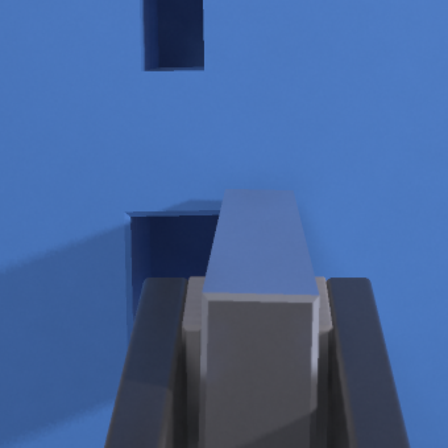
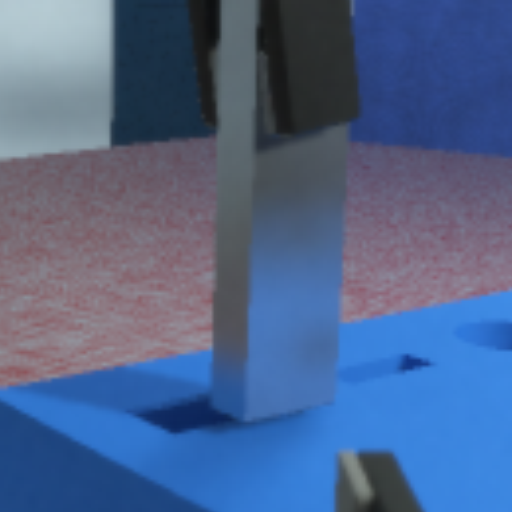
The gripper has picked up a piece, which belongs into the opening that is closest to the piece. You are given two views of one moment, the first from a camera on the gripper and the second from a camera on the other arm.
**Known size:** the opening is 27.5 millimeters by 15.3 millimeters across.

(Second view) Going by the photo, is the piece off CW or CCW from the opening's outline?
It's off 3° CW.
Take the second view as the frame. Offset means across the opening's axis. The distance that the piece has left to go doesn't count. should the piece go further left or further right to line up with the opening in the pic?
further left
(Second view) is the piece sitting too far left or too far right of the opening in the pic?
too far right
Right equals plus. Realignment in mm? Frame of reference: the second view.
-14 mm
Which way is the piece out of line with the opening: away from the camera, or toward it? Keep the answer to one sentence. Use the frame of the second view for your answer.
It is out of line toward the camera.
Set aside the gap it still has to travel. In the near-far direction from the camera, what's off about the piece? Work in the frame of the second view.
It's too near the camera.
